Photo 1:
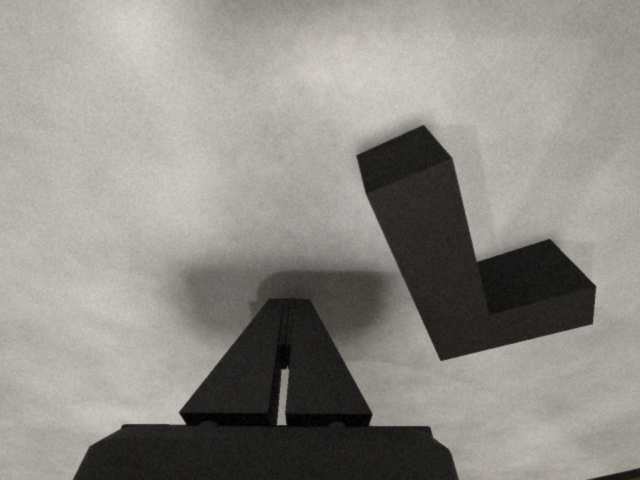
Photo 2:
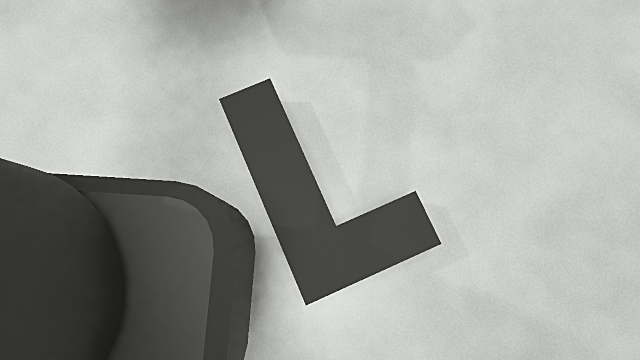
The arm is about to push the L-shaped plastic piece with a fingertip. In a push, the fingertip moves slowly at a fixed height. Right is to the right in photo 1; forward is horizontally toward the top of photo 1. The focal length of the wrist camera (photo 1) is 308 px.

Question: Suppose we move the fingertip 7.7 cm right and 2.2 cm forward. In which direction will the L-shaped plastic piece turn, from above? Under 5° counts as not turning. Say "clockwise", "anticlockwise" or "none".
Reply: anticlockwise
